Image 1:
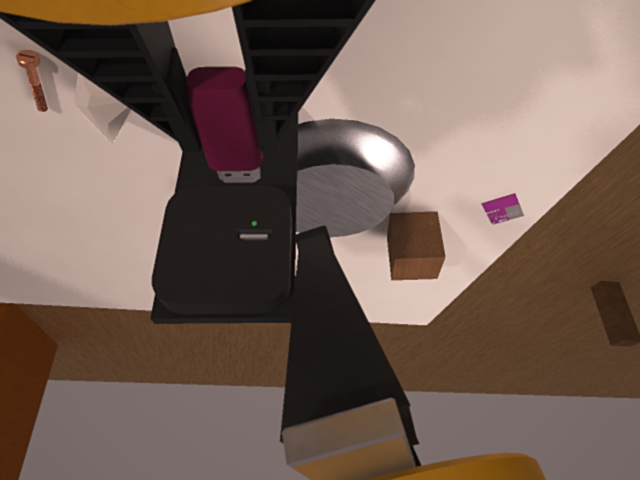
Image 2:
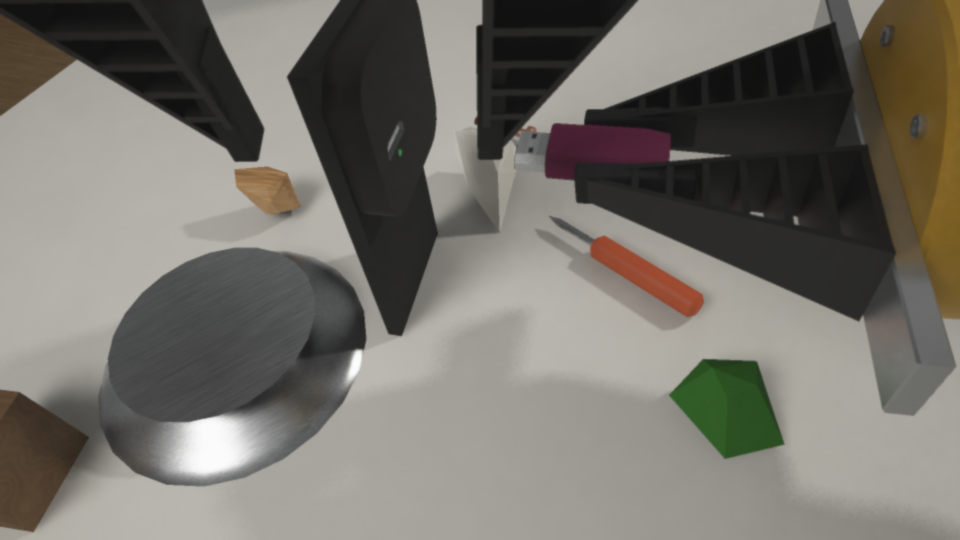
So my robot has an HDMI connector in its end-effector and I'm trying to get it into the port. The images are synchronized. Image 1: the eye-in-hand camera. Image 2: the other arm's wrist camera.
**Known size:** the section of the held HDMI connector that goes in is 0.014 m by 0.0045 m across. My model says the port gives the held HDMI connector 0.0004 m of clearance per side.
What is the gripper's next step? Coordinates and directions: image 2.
It's lined up and straight, so push it straight in.
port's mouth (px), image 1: (253,234)
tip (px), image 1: (239,177)
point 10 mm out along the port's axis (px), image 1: (250,221)
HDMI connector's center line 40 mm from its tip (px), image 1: (217,83)
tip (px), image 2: (518,147)
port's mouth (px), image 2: (395,138)
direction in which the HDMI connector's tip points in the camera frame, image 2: [-0.97, -0.12, 0.20]
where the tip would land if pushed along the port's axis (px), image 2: (395,138)
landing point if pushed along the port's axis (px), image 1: (253,235)
